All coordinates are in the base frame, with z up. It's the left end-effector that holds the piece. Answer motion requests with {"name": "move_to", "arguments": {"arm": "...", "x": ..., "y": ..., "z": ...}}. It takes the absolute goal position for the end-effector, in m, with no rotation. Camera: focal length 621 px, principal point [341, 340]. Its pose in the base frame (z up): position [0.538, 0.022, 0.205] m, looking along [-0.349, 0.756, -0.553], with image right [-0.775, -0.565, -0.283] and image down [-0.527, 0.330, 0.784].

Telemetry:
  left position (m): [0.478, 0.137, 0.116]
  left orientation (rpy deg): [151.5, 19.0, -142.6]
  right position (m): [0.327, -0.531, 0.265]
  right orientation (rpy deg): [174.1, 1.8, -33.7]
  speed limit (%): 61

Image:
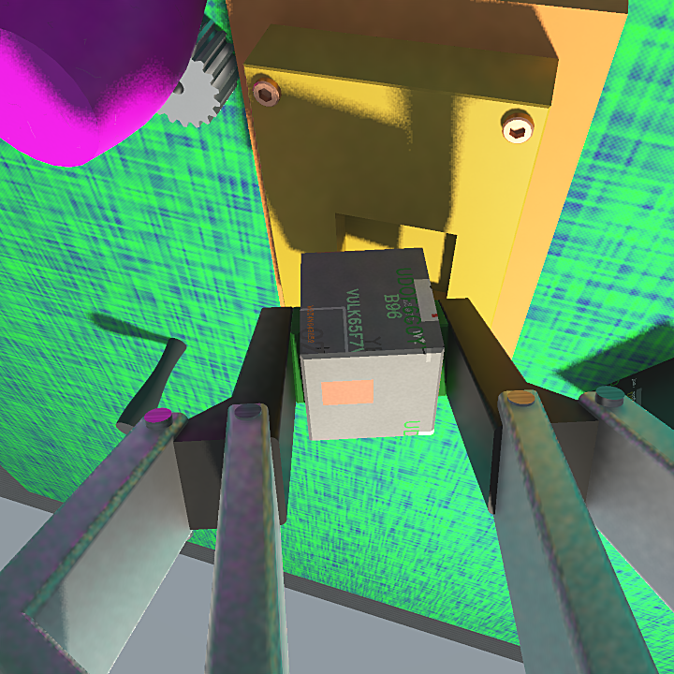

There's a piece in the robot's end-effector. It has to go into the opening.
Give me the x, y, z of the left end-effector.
[0.478, 0.137, 0.116]
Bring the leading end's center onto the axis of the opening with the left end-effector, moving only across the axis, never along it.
{"name": "move_to", "arguments": {"arm": "left", "x": 0.472, "y": 0.136, "z": 0.116}}
